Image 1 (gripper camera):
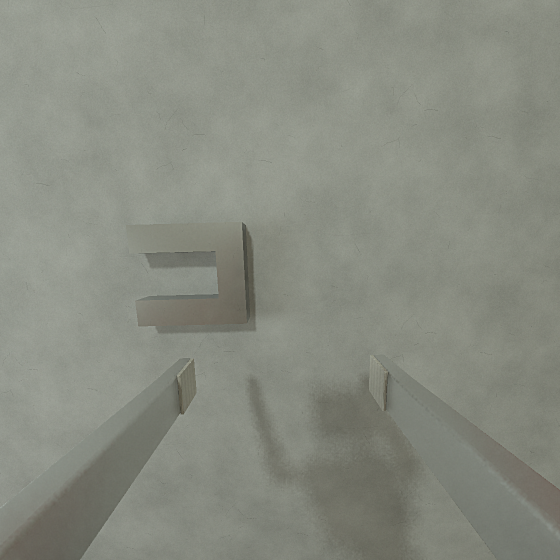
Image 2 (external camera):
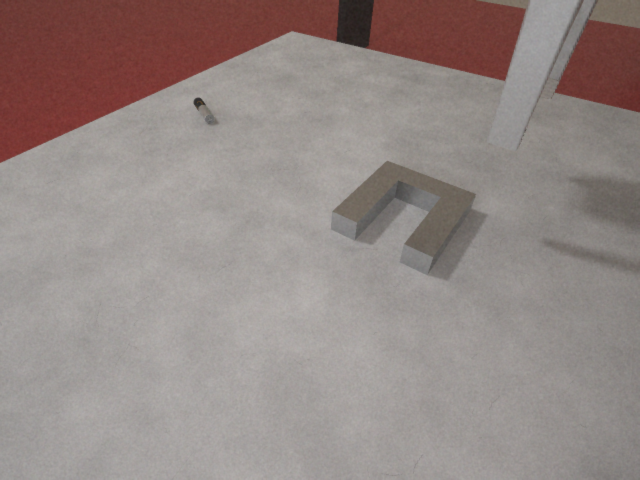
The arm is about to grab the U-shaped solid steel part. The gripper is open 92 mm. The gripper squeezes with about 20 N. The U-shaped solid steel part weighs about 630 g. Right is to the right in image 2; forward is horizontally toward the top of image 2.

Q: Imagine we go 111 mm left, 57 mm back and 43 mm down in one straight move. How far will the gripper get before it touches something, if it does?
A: All the way
